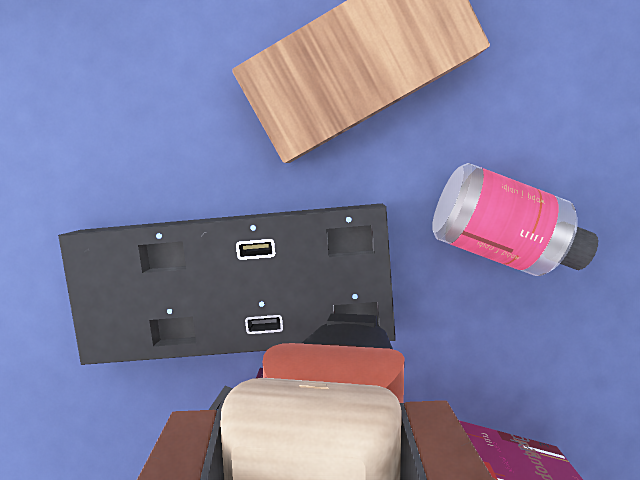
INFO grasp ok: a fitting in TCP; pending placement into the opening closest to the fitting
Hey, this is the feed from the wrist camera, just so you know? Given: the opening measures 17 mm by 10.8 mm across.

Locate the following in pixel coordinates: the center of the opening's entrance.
(356, 317)

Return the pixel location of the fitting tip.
(354, 324)

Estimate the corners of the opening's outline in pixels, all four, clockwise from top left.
(333, 305), (378, 301), (380, 328), (335, 332)

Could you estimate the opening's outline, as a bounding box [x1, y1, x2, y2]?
[333, 301, 380, 332]

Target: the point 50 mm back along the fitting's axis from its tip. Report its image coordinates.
(331, 392)

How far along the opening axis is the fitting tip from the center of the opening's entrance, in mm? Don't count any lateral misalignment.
11.3 mm

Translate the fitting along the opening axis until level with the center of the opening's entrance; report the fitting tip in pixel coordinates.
(353, 314)

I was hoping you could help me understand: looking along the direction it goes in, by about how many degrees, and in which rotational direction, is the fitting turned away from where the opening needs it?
4° clockwise

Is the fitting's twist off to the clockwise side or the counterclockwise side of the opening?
clockwise

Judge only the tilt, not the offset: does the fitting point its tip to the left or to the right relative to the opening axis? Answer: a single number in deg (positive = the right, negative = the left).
9

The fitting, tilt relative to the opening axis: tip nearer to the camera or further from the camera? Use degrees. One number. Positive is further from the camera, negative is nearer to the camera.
-2

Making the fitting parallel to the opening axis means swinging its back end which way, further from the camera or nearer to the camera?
Nearer

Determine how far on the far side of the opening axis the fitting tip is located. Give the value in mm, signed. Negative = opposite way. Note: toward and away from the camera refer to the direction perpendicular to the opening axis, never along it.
-1.0

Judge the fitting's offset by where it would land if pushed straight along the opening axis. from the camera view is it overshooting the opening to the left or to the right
to the left

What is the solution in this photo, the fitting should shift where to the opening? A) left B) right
B

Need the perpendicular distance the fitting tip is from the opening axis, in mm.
1.5 mm
